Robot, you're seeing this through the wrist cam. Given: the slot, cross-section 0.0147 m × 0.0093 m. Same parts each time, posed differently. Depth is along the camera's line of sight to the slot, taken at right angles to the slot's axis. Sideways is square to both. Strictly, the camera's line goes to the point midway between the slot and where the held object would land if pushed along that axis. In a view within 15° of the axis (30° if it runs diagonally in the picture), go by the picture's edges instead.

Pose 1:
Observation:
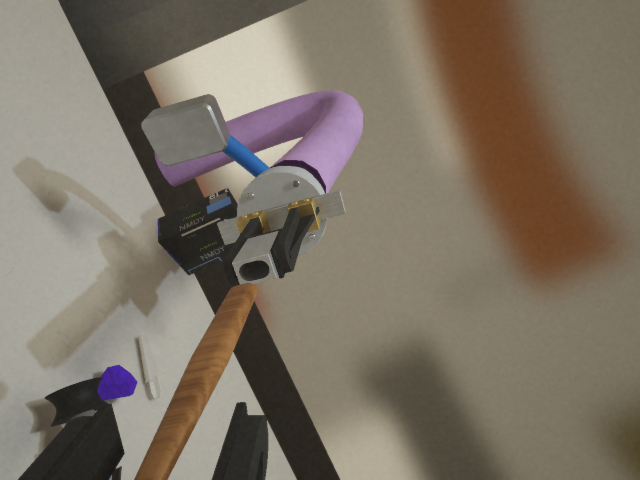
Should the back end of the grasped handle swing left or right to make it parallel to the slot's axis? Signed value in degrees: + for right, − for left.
0
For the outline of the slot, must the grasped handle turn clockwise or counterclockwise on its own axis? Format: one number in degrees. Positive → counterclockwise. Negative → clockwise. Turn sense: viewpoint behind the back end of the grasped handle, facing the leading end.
0
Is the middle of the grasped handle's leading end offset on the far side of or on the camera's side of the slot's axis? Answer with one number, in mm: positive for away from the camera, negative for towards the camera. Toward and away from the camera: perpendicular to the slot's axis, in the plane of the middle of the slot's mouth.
-0.6
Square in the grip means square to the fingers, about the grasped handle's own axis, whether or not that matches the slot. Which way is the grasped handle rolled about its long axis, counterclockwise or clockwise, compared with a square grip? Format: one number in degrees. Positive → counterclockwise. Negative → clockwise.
13

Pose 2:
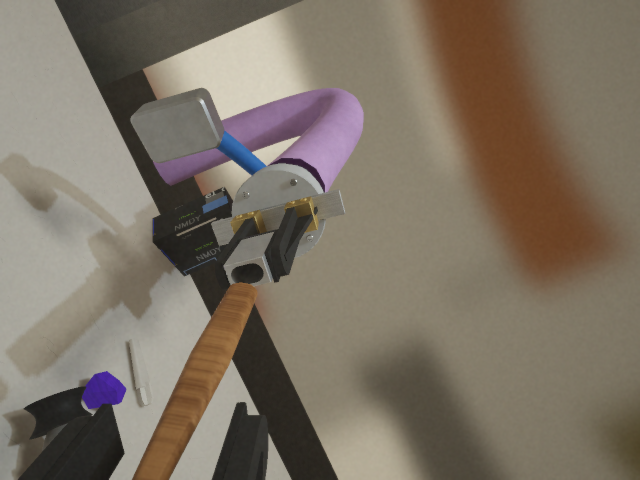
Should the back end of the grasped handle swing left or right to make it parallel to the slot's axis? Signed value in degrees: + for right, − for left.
0
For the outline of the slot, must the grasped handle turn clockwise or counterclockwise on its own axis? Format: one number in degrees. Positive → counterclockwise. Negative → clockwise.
26
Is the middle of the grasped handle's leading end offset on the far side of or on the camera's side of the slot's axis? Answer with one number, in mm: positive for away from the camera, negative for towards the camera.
1.5
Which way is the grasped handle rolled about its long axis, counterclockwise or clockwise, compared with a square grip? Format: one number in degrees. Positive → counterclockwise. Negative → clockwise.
-13

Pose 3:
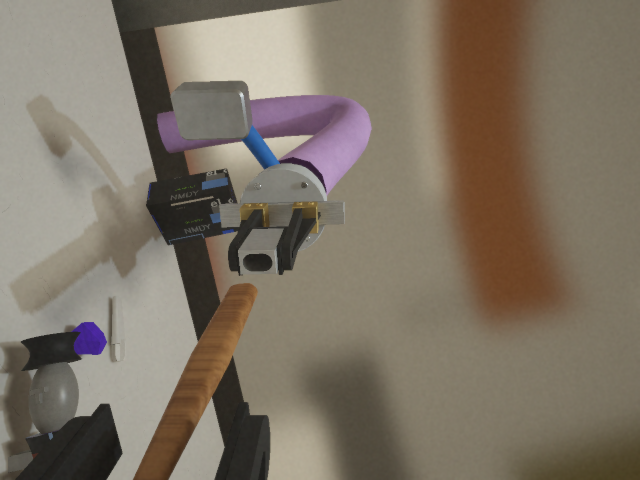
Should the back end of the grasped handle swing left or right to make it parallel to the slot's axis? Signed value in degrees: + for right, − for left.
0
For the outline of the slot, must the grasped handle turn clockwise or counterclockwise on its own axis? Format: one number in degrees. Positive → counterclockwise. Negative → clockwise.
0
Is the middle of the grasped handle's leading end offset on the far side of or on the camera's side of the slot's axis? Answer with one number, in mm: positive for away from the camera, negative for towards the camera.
0.0
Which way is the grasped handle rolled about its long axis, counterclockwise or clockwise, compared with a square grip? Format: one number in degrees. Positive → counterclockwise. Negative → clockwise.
0

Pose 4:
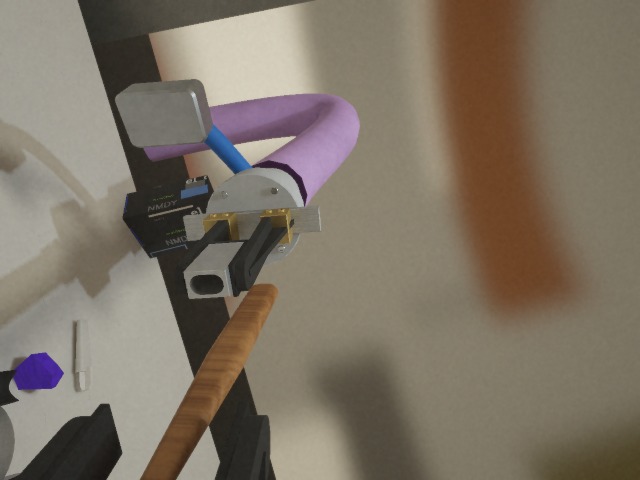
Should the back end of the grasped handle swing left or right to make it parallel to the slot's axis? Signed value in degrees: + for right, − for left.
4
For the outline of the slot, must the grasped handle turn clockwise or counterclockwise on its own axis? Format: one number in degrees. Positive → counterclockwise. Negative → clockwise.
3
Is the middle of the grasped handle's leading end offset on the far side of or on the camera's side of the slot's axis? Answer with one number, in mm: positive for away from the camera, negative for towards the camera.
-13.0
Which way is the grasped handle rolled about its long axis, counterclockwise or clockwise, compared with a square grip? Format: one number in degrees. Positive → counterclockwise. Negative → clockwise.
0

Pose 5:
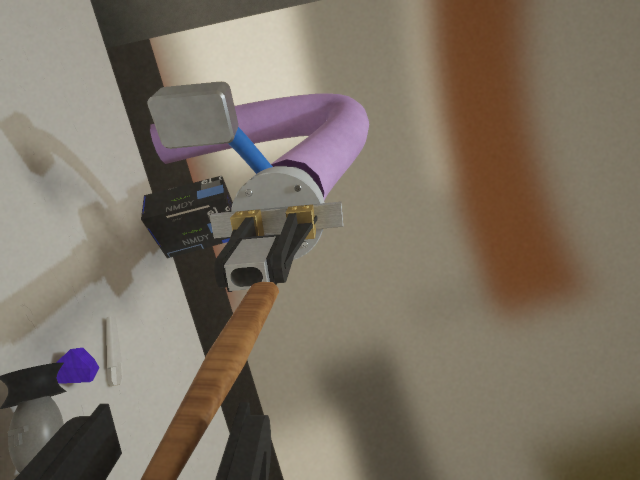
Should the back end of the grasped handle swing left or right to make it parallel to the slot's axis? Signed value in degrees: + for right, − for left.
4
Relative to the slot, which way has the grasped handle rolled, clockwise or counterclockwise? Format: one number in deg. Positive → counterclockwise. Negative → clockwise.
-4
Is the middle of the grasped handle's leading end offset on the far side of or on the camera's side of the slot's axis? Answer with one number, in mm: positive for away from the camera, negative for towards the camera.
-5.5
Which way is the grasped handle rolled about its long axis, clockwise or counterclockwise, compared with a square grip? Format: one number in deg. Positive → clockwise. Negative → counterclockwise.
0

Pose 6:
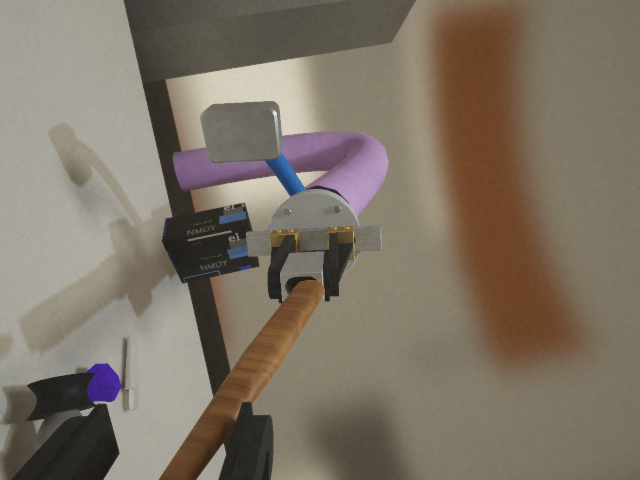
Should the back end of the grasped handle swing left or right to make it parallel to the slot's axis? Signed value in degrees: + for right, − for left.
13
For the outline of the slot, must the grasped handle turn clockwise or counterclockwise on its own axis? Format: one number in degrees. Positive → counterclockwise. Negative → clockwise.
2
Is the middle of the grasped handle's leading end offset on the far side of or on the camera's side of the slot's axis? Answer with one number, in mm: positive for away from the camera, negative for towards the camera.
-4.5
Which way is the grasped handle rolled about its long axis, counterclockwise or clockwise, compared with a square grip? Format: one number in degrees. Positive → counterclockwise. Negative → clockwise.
1

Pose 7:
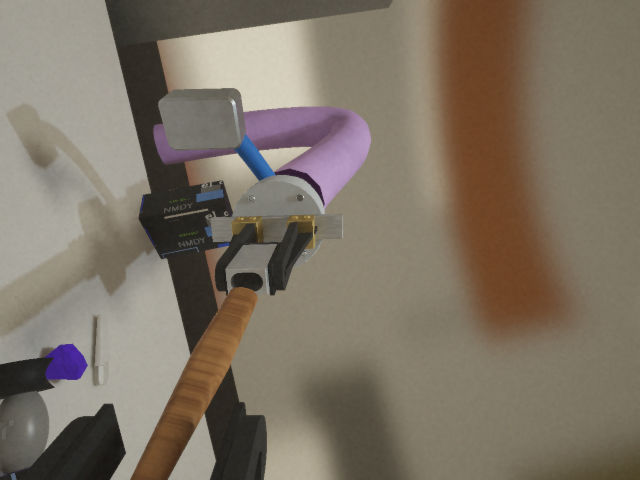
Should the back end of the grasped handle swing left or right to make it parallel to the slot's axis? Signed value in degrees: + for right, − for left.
0
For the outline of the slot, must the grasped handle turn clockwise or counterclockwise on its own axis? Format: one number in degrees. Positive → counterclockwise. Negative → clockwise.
18
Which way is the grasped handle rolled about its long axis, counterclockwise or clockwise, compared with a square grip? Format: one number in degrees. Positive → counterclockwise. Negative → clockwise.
-18

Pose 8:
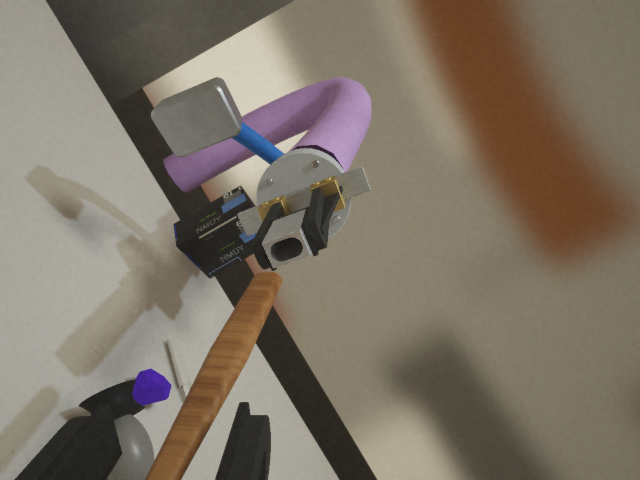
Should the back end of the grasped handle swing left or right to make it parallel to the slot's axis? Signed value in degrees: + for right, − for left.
4
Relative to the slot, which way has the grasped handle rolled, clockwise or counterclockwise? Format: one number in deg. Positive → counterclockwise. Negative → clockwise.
-19
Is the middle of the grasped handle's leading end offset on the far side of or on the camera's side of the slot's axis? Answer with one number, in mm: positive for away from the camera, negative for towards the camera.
8.8
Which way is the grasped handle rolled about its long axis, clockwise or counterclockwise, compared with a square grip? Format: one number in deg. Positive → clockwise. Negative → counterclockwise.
0
